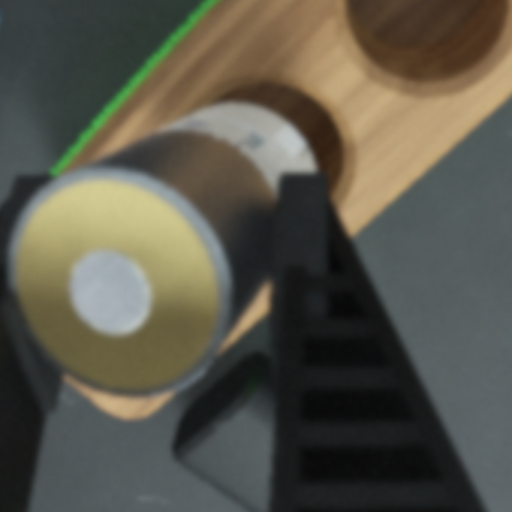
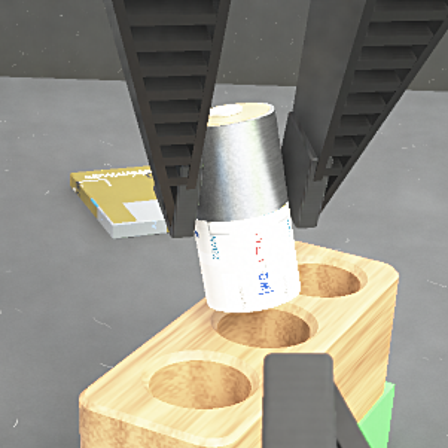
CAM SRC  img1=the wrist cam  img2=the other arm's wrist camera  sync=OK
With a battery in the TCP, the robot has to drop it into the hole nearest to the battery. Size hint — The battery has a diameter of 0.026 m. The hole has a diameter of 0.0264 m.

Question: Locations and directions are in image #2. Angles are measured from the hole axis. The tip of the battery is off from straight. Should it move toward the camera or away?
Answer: away
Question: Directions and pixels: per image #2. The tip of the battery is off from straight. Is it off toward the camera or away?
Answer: toward
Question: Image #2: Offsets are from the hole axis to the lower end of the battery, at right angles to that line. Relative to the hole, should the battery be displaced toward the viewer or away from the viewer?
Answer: Away from the viewer
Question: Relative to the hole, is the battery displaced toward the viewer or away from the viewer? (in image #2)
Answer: Toward the viewer
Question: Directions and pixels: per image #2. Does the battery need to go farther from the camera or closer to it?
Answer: Farther from the camera, by 1.8 mm.
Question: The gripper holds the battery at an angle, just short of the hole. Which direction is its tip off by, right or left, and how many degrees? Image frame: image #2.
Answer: Right, 12 degrees
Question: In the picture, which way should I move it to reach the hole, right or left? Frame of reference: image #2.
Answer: right
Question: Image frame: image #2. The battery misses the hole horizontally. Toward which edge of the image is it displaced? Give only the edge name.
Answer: left
